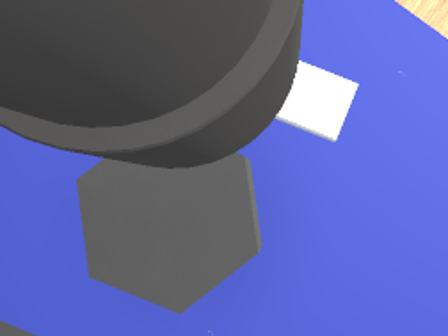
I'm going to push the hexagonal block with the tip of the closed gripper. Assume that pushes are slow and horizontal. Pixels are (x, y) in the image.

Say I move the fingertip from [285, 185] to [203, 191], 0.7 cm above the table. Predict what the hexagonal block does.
It slides, and turns counterclockwise by about 10° (seen from above).

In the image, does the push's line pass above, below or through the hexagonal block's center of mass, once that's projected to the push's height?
Above it

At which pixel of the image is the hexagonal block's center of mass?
[175, 214]
